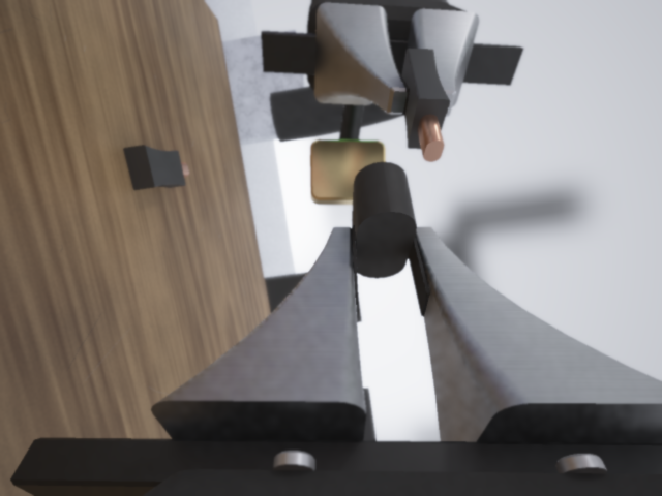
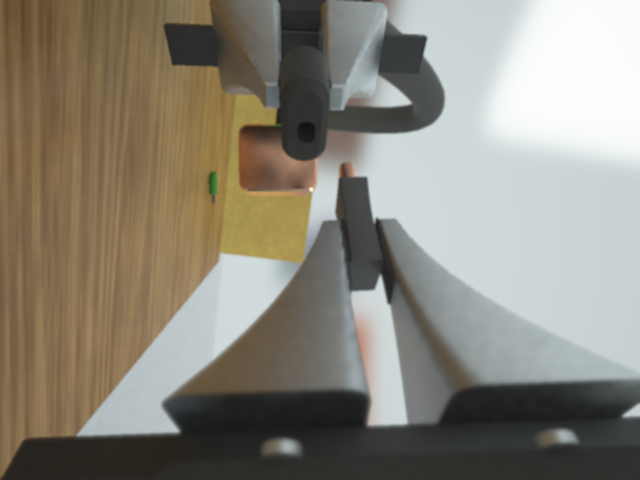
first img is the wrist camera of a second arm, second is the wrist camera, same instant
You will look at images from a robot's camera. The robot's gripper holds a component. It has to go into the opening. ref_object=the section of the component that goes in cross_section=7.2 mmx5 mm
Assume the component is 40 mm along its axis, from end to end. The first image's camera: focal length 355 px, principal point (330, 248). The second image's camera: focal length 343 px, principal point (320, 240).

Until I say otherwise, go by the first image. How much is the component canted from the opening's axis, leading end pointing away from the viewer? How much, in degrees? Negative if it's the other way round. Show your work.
Leading end at (433, 151)
30 mm back along its center line: (419, 90)
If it were straight, that would be at (416, 88)
The difference has a component of 2.7 px away from the viewer
At about 2.87 px/mm, that's 2.7 / 2.87 = 0.9 mm
Its back end leans asin(0.9 / 30) = 2° that way, so its leading end points toward the viewer
Answer: -2

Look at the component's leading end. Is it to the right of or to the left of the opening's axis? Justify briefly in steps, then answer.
Leading end at (433, 151), opening at (379, 193)
Gap along the axis ≈ 3.0 mm
Pushed straight in, it lands at (435, 159)
Its miss has a component of 61.9 px to the right
Scale that way ≈ 3.76 px/mm
Offset = 61.9 / 3.76 = 16.5 mm
Answer: Right

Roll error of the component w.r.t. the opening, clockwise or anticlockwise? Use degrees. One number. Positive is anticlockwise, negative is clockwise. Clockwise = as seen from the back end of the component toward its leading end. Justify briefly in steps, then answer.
Across its leading end, its midline runs from (424, 151) to (443, 152)
Matched to the opening, that would run from (424, 151) to (443, 151)
So it's rolled about 2° anticlockwise
Answer: 2

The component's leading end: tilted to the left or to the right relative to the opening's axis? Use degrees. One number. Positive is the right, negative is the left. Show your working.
Leading end at (433, 151)
30 mm back along its center line: (419, 90)
If it were straight, that would be at (416, 88)
The difference has a component of 2.8 px to the right
At about 3.35 px/mm, that's 2.8 / 3.35 = 0.8 mm
Its back end leans asin(0.8 / 30) = 2° that way, so its leading end points to the left
Answer: -2

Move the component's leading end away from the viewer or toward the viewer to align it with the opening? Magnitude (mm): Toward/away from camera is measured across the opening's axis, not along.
Away, 7.6 mm

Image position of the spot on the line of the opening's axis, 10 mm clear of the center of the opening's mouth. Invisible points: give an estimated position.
(376, 169)

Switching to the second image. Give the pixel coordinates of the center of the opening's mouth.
(306, 132)

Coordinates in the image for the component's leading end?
(346, 170)

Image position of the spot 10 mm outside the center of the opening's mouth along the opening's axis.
(306, 155)

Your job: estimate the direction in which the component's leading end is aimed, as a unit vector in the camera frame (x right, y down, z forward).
[-0.07, -0.81, 0.58]

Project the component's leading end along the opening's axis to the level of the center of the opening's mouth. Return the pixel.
(345, 163)

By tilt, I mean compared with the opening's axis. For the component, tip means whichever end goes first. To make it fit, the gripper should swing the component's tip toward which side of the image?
Right

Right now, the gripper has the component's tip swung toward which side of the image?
Left
